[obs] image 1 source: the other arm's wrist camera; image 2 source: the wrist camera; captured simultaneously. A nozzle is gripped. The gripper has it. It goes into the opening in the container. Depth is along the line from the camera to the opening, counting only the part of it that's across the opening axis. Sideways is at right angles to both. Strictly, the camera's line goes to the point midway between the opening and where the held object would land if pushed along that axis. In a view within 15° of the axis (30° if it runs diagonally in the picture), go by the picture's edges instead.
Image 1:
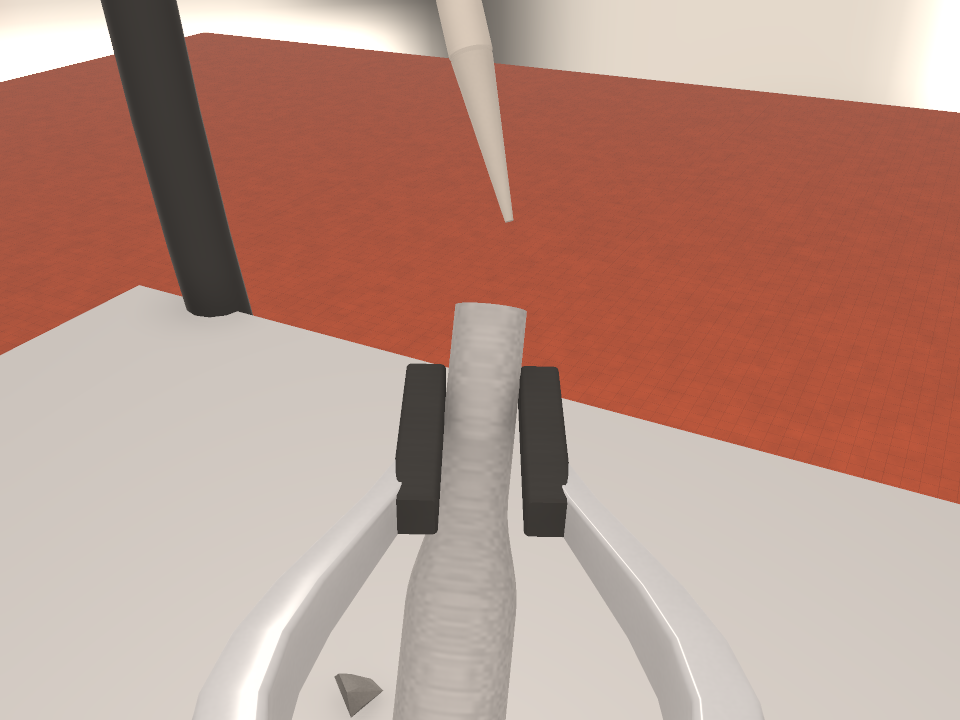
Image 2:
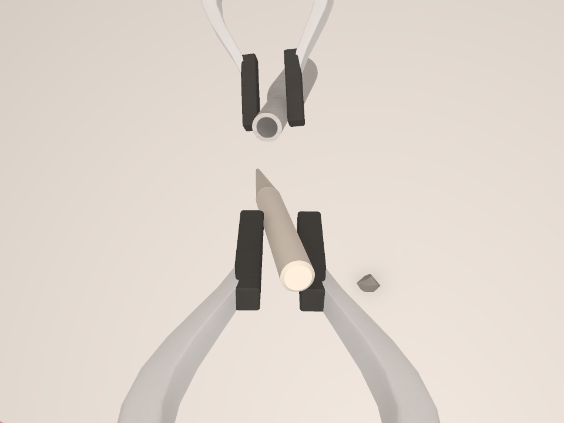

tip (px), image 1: (509, 221)
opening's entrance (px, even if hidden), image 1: (491, 308)
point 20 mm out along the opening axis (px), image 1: (500, 211)
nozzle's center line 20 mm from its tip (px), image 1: (489, 132)
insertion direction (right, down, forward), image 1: [-0.10, 0.99, -0.08]
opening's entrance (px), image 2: (266, 127)
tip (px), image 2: (257, 170)
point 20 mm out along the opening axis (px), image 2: (258, 141)
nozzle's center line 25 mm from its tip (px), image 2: (264, 188)
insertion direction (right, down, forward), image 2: [0.16, -0.43, 0.89]
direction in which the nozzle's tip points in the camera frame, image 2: [-0.16, -0.35, 0.92]
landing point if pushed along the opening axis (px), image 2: (266, 154)
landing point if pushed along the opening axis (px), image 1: (499, 317)
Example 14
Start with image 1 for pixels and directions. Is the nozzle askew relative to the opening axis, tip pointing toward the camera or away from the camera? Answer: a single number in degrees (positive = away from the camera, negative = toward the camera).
3
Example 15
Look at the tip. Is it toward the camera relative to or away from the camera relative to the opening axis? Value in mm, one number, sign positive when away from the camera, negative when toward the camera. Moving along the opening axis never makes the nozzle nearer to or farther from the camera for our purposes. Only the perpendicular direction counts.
13.5
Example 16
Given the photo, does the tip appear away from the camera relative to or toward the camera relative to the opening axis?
away
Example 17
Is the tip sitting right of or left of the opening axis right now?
right
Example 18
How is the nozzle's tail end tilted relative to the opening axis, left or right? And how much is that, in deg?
19° left
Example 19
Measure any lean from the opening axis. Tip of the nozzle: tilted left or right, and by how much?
Right by 19°
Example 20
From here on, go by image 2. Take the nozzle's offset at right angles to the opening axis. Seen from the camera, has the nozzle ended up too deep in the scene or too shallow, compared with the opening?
Too deep
